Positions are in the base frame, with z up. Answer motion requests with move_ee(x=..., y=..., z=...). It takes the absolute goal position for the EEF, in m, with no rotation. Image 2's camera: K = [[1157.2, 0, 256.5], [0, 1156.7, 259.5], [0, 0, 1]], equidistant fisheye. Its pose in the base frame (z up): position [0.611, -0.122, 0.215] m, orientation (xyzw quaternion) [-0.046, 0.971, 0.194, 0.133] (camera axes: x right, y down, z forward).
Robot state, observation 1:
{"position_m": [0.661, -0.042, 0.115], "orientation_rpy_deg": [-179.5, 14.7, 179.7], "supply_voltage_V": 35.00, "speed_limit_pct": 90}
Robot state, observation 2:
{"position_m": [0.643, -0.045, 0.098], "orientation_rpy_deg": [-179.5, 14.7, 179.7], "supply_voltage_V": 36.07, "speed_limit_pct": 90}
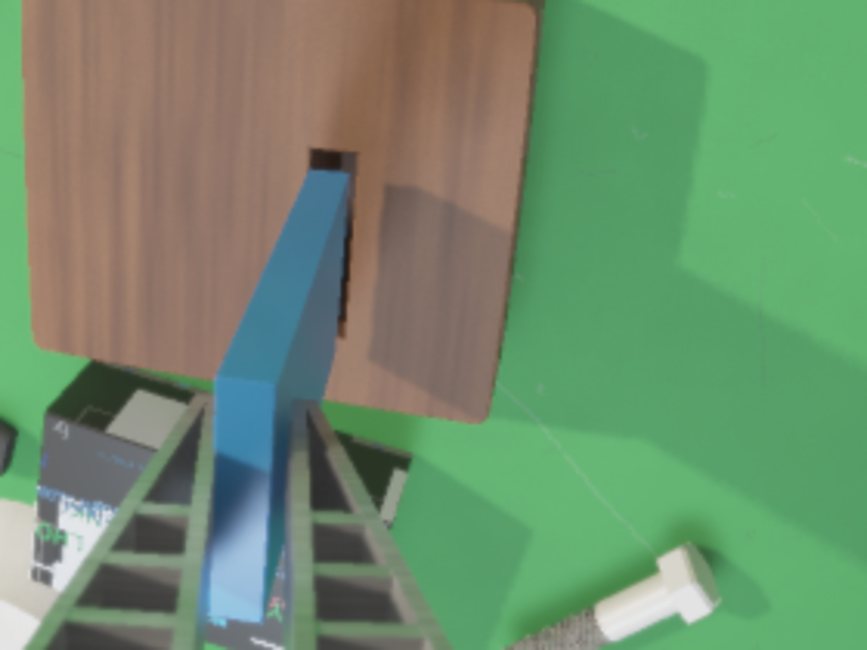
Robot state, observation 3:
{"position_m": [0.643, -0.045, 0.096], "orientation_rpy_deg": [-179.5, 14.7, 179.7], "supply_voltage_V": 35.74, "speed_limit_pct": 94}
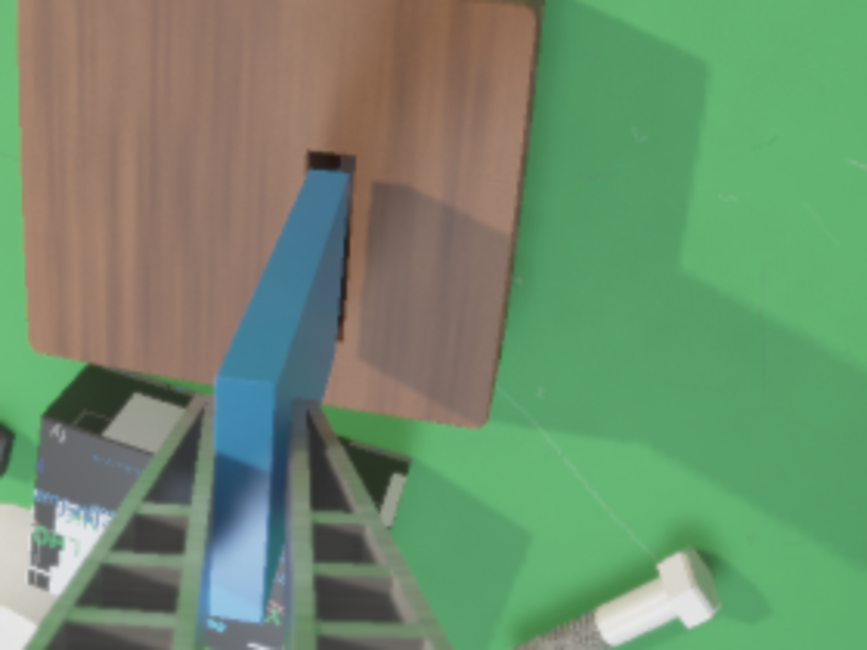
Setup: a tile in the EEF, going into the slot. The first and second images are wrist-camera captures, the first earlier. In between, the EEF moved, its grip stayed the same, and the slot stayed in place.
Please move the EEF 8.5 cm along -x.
move_ee(x=0.558, y=-0.045, z=0.096)

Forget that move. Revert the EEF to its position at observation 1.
move_ee(x=0.661, y=-0.042, z=0.115)
